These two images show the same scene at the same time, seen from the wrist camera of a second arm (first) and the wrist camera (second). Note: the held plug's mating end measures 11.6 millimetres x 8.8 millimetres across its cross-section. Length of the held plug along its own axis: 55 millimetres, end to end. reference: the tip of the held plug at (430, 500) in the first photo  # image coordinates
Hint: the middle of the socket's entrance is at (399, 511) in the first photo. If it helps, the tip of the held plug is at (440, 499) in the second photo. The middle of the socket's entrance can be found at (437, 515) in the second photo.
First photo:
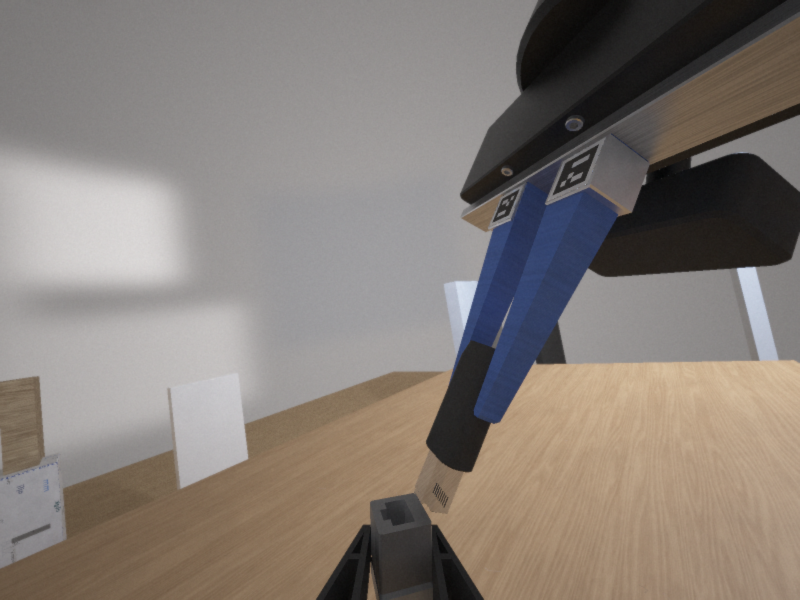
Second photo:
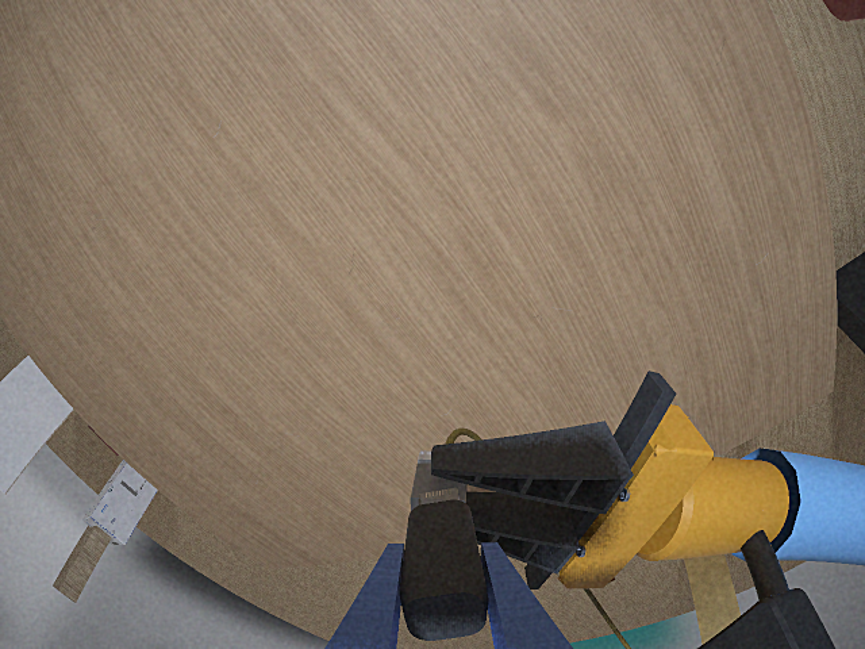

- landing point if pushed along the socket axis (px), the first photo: (430, 507)
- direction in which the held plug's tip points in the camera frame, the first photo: [-0.40, 0.91, -0.09]
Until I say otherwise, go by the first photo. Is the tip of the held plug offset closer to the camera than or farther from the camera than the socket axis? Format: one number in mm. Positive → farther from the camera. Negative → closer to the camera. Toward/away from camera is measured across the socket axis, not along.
2.1
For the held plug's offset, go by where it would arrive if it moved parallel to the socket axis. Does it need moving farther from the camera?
No.
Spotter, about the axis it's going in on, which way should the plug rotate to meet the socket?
Clockwise
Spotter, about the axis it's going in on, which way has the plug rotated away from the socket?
Counterclockwise
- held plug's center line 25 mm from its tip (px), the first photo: (458, 428)
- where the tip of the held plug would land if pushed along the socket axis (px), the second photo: (440, 494)
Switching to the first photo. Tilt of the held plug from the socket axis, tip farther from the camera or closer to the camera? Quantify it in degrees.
1 degree closer
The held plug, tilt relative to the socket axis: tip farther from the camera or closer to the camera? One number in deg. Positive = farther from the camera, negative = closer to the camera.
-1
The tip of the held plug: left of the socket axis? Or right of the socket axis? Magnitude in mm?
10.4 mm right
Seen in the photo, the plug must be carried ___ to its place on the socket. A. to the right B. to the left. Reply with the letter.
B
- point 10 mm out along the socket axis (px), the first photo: (398, 479)
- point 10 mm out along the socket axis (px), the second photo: (434, 539)
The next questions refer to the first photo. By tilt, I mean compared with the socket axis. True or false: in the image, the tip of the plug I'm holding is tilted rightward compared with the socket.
False
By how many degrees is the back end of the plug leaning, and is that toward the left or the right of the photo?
25°, toward the right.
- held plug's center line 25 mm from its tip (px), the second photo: (441, 540)
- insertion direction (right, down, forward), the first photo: [0.03, 1.00, -0.09]
